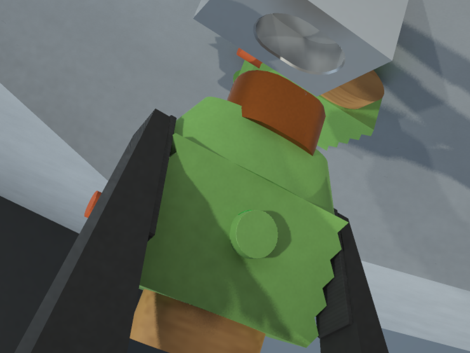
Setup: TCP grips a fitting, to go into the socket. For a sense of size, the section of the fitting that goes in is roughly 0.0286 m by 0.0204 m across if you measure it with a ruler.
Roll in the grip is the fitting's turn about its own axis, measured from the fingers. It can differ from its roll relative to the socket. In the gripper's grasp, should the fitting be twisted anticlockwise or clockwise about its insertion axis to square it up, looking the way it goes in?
Clockwise

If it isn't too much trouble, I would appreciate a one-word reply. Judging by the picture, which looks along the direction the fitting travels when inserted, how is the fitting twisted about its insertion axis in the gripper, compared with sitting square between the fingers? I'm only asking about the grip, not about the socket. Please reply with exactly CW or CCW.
CCW

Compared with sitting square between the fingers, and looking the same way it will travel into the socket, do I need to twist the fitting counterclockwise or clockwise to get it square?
clockwise
